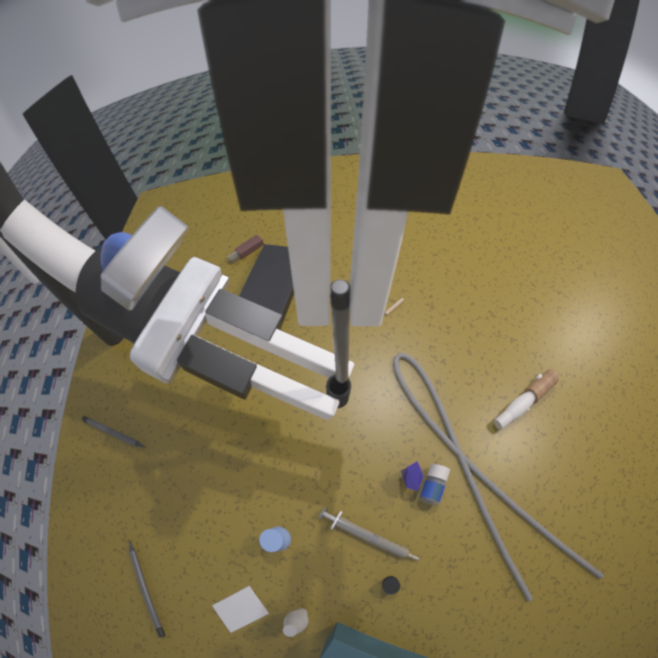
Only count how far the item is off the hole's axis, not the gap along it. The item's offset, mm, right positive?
2.2 mm
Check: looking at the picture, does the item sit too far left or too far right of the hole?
Too far right
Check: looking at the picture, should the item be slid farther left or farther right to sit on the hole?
Farther left
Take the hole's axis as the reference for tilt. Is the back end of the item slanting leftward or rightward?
It slants leftward.
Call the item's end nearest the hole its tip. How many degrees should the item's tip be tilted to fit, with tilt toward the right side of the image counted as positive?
-3°
